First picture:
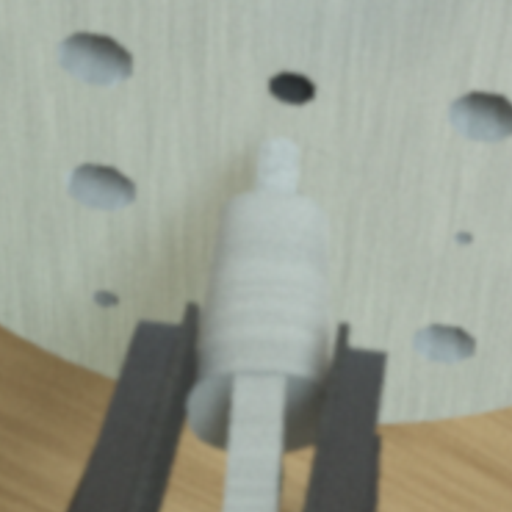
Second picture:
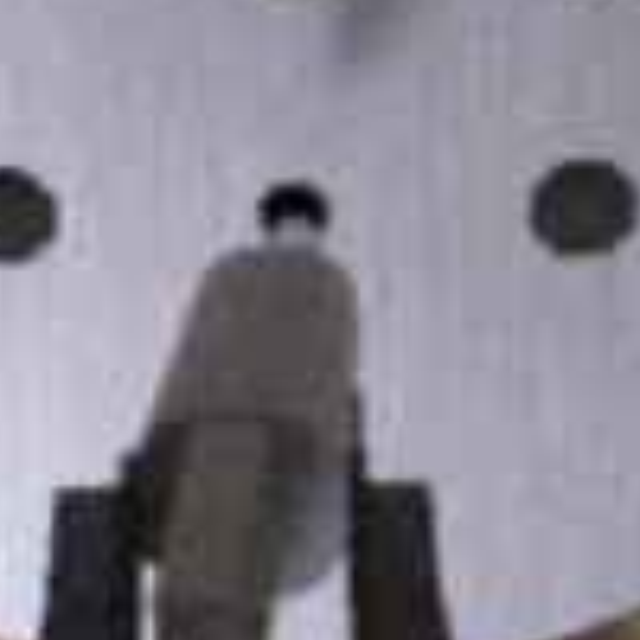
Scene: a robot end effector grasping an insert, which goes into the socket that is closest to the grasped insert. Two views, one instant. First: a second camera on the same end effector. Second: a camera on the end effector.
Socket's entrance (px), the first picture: x=292, y=88
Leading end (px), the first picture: x=279, y=150
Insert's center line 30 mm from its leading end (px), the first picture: x=258, y=434
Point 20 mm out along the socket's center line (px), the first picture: x=252, y=257
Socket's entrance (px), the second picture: x=293, y=213
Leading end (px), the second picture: x=294, y=245
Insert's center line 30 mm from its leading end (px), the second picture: x=233, y=529
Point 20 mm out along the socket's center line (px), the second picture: x=297, y=380
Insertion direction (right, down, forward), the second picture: [0.00, -0.57, 0.82]
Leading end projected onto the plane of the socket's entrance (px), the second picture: x=293, y=194
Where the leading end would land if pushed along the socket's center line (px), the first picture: x=291, y=98
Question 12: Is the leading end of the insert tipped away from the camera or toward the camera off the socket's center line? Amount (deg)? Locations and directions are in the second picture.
0 degrees
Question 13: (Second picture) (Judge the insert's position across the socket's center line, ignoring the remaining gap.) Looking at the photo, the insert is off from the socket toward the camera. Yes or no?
Yes
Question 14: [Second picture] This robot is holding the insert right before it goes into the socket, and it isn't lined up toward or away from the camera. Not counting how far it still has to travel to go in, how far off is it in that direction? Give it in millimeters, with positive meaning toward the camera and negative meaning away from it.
+1.3 mm
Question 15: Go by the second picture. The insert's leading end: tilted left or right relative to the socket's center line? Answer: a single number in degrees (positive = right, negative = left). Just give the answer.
7
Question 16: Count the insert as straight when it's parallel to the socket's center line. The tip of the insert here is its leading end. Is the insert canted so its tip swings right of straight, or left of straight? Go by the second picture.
Right
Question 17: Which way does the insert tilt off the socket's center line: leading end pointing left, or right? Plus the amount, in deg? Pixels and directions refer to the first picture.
Left, 7 degrees
